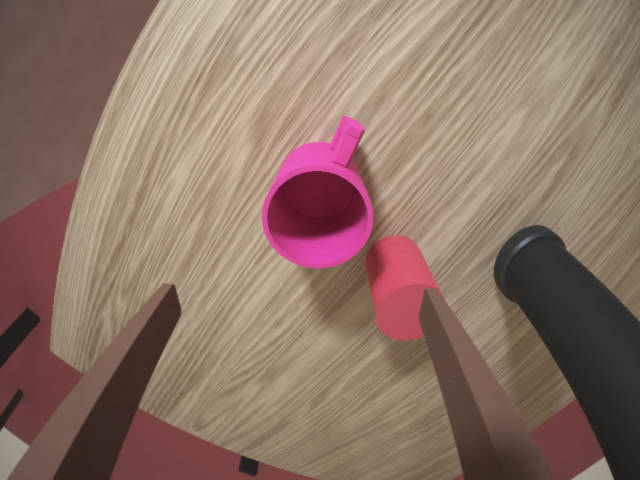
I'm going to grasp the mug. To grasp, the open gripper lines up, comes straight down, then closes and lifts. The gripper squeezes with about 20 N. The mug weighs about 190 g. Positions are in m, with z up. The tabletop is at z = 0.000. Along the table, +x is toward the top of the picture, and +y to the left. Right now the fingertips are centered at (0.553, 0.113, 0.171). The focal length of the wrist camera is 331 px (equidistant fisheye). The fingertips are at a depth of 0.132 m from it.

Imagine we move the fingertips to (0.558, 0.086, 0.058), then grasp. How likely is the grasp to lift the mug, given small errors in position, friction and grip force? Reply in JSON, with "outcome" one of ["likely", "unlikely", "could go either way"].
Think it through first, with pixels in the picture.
Open fingertips: (273, 198) and (417, 200)
Their height above the table: 0.058 m
Way in: a finger hits the mug at (266, 202).
Answer: {"outcome": "unlikely"}
